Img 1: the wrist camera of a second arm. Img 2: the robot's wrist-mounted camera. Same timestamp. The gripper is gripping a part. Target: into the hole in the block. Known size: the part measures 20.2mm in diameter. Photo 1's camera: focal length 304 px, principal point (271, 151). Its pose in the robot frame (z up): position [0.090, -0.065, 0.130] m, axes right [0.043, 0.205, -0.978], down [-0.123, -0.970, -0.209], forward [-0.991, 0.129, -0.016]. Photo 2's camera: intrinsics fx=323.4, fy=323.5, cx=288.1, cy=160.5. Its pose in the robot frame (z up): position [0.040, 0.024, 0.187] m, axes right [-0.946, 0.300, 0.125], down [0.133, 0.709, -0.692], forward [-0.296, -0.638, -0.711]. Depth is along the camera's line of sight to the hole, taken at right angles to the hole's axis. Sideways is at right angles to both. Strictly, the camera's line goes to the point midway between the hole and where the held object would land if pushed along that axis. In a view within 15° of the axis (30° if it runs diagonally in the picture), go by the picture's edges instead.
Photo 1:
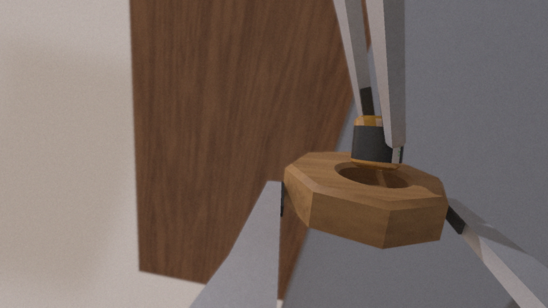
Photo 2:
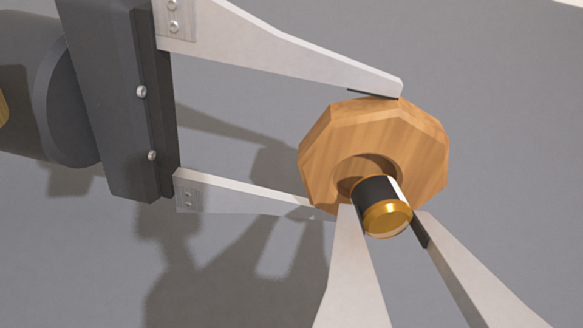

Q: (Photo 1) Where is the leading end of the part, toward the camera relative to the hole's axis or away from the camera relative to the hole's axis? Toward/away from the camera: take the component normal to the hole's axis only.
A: Away
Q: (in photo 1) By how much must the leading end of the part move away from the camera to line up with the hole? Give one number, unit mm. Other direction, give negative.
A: -3.2
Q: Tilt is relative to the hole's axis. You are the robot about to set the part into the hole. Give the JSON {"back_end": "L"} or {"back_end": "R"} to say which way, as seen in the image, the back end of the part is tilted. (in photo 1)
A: {"back_end": "L"}
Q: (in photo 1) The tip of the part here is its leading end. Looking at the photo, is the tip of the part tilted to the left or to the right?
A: To the right.
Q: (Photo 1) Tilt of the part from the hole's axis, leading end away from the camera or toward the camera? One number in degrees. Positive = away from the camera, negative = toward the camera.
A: -10
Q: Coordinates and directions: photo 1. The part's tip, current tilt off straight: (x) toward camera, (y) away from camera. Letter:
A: x
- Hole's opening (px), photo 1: (373, 173)
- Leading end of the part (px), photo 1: (375, 167)
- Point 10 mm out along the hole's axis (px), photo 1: (377, 149)
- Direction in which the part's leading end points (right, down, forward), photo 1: [-0.08, 0.99, 0.06]
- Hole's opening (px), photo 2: (365, 181)
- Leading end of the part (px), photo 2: (371, 187)
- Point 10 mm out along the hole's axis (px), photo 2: (368, 198)
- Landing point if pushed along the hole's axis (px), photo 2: (370, 185)
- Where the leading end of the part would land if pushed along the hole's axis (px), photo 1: (374, 171)
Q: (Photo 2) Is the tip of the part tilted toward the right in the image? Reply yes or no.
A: no
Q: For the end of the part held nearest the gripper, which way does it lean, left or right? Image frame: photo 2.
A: right
